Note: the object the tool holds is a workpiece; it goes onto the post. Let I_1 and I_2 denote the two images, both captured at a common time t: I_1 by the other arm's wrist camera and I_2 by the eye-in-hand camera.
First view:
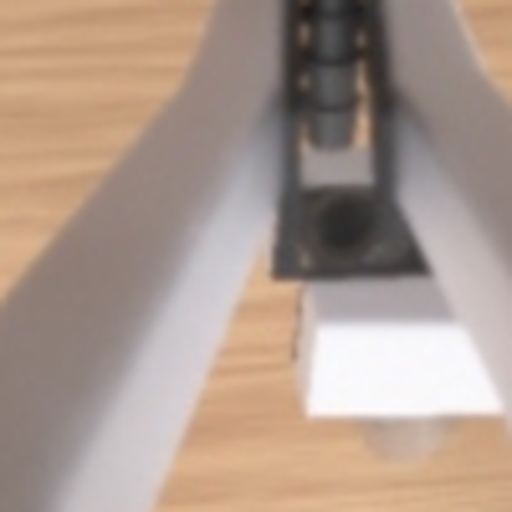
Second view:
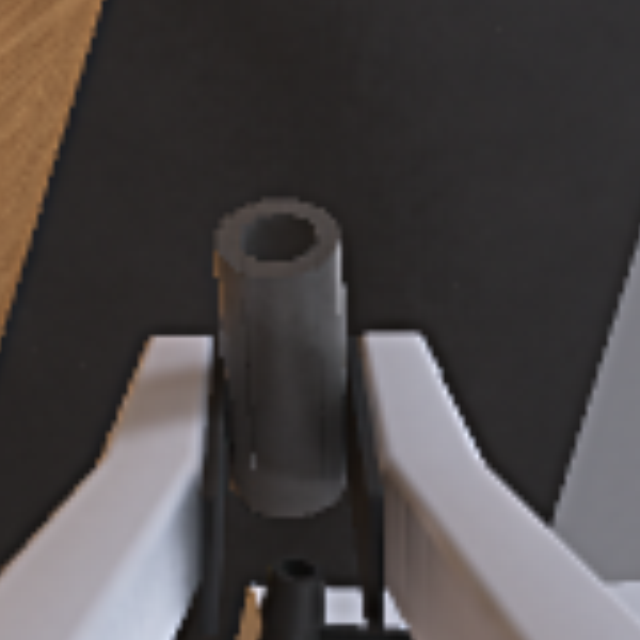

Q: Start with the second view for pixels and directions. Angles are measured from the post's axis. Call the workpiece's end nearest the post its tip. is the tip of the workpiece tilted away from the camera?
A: yes
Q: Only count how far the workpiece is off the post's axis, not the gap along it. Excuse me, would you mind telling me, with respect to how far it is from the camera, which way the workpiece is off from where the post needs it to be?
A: Too near the camera
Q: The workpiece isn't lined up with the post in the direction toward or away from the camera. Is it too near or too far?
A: Too near
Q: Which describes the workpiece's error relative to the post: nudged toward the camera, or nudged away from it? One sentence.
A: It's nudged toward the camera.
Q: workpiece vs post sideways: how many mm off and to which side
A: 1.8 mm, left
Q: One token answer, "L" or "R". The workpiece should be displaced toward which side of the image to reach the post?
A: R
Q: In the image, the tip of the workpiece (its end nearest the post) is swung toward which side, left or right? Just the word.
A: right
